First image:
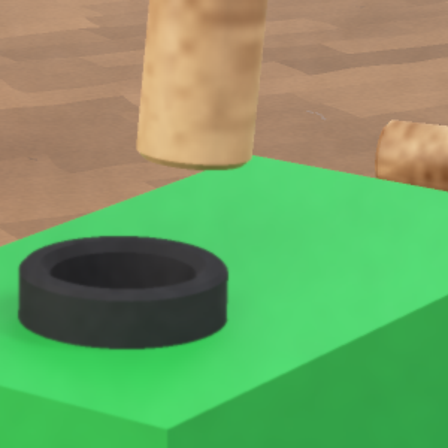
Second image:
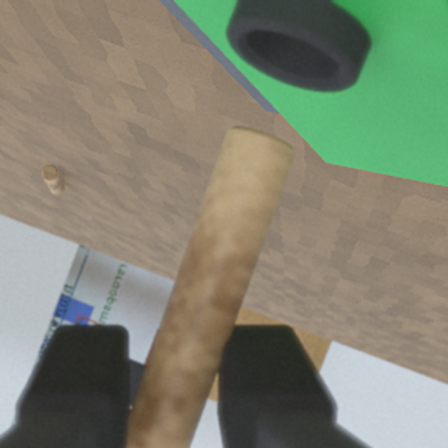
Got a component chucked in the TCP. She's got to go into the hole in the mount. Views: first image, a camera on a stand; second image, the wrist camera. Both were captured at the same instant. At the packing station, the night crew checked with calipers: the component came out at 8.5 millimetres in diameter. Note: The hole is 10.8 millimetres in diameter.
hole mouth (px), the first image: [123, 264]
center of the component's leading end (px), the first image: [193, 159]
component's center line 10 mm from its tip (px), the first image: [206, 23]
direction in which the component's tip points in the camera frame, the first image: [-0.06, 0.95, 0.30]
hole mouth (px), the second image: [289, 60]
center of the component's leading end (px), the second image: [262, 138]
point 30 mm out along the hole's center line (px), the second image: [189, 317]
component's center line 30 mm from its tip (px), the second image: [177, 379]
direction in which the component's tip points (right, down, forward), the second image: [0.33, -0.93, -0.14]
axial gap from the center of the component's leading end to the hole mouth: 7 mm
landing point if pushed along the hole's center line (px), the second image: [286, 78]
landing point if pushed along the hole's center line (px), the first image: [190, 256]

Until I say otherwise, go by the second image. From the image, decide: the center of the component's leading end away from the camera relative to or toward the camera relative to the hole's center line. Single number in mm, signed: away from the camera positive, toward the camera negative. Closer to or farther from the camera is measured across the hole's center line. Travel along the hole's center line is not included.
5

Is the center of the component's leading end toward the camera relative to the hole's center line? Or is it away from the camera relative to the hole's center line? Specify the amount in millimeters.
away, 5 mm

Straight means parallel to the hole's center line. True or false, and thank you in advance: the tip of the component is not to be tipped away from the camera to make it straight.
False

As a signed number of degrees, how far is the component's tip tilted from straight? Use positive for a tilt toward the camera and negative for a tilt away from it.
+4.9°

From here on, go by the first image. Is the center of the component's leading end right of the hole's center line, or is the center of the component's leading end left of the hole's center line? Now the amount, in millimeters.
right, 5 mm
